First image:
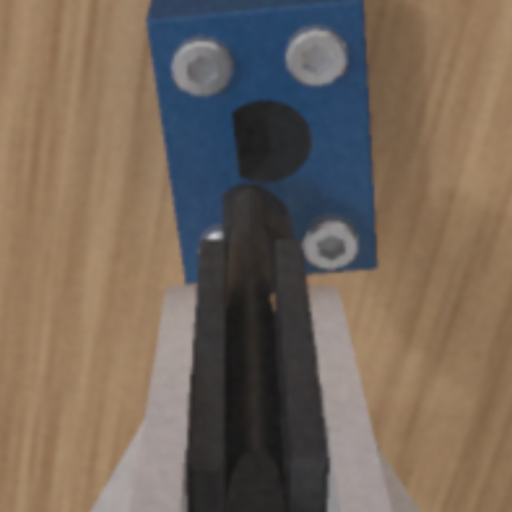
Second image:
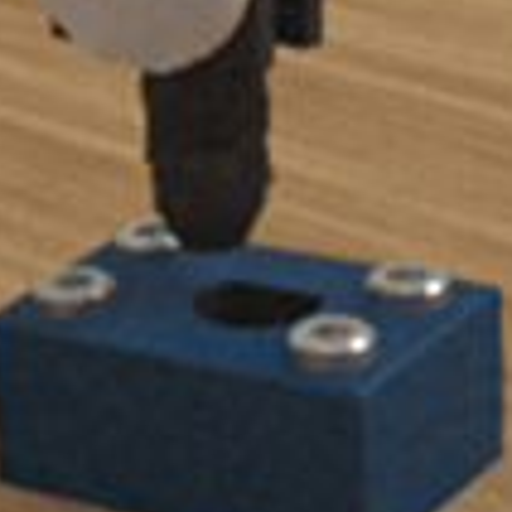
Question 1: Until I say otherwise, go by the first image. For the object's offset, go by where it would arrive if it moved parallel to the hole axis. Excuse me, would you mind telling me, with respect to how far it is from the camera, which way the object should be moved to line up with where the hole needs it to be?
Nearer the camera
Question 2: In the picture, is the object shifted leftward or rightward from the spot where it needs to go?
It's shifted leftward.
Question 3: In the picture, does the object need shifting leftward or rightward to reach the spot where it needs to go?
It needs shifting rightward.
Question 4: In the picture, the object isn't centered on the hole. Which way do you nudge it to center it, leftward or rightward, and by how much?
Rightward, 2 mm
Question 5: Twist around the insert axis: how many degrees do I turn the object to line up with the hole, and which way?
6°, counterclockwise
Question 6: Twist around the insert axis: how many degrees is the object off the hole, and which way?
6°, clockwise
